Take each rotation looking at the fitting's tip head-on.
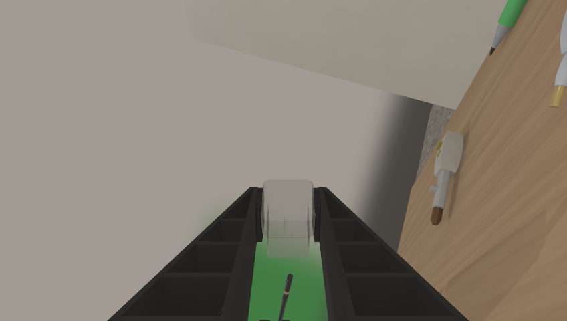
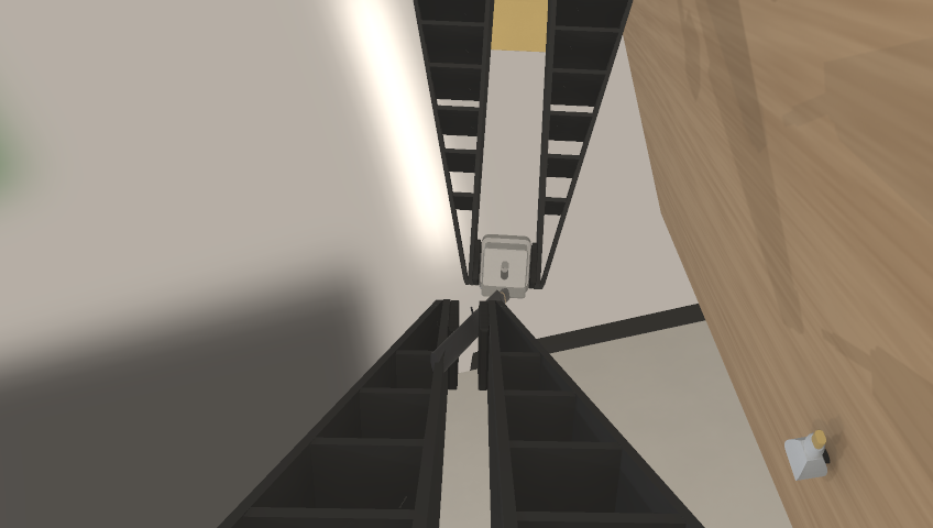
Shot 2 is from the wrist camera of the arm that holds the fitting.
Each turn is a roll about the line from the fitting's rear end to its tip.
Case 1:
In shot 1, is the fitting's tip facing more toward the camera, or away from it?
toward
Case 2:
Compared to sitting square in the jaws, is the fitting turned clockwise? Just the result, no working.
yes
